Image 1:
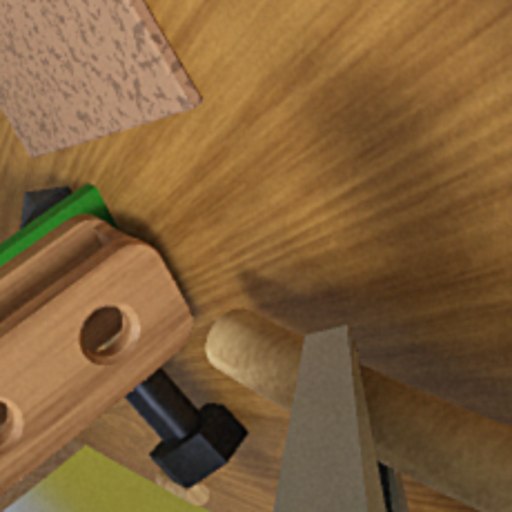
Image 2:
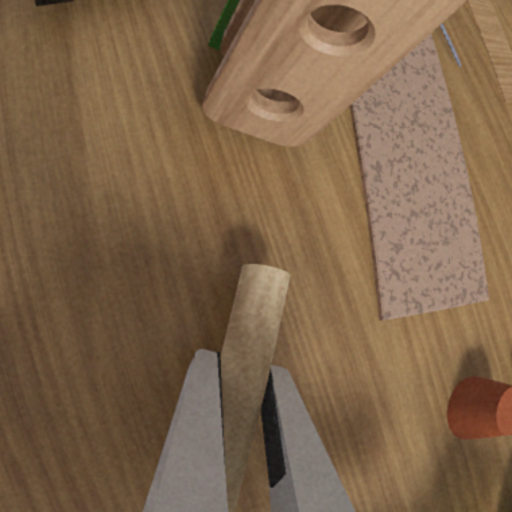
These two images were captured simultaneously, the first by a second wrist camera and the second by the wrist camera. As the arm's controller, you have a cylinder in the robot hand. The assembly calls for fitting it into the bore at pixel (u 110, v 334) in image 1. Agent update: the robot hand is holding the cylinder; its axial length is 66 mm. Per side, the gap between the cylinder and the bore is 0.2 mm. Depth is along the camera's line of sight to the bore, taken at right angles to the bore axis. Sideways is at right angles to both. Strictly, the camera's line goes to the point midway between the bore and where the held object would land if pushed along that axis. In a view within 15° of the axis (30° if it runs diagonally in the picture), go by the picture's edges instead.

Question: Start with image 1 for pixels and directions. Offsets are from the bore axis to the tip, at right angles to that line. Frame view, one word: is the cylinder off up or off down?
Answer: up

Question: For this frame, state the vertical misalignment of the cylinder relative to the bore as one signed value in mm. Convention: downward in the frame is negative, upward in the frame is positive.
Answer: +13.7 mm

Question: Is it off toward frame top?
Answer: Yes
